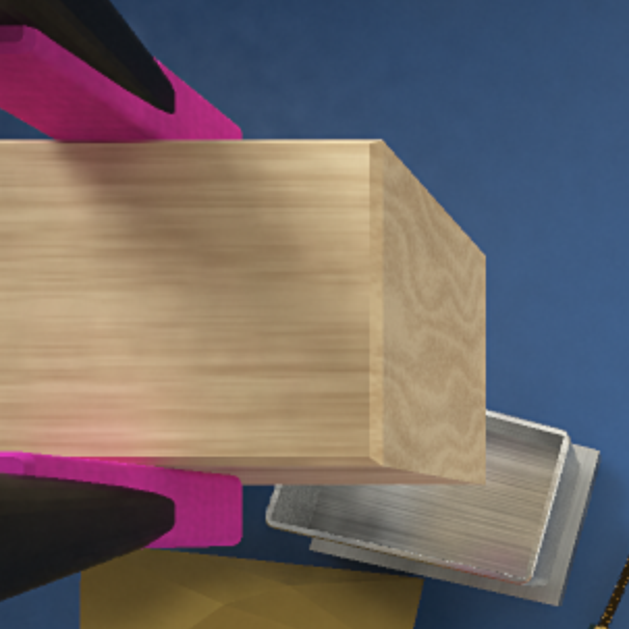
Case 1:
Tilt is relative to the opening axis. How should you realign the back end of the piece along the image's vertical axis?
Tilt it up
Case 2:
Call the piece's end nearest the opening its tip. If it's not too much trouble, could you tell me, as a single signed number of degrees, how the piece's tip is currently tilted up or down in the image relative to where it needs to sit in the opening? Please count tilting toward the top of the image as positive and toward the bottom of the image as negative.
+6°
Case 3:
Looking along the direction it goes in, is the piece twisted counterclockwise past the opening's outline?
Yes.
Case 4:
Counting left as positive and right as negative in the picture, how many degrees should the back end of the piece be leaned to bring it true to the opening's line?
-9°
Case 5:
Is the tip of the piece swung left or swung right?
It's swung right.
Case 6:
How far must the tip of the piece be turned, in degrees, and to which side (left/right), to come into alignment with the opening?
9 degrees, left
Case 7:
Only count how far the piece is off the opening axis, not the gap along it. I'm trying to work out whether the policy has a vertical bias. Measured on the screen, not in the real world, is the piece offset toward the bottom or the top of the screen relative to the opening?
Top
